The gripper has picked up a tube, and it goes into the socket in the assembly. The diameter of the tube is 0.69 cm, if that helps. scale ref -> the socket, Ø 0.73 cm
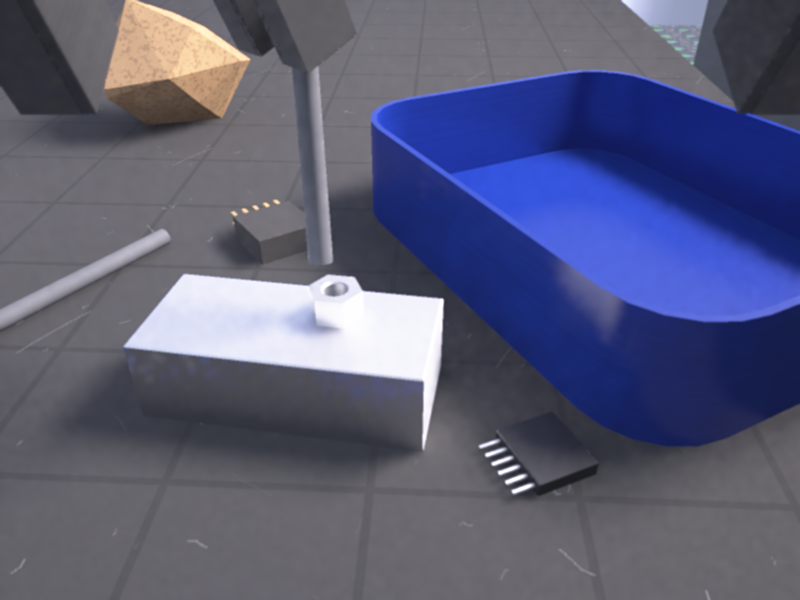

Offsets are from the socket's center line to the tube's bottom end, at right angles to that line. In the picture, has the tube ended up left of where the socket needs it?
Yes
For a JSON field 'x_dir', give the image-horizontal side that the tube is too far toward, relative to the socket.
left
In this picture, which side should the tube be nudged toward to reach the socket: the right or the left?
It should be nudged toward the right.
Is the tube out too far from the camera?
Yes
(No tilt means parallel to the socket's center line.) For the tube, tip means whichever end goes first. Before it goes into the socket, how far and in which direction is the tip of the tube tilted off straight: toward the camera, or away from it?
15° toward the camera
